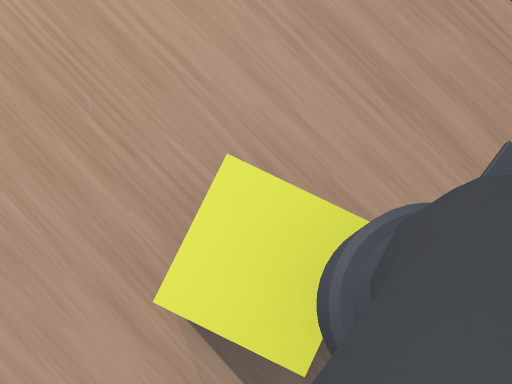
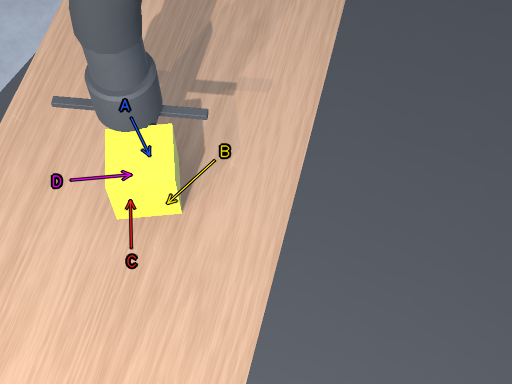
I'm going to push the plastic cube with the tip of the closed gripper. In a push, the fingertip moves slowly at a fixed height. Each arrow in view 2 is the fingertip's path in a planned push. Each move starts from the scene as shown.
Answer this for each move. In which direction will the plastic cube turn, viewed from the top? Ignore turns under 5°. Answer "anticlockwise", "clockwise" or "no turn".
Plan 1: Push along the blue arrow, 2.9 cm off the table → clockwise
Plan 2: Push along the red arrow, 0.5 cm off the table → clockwise
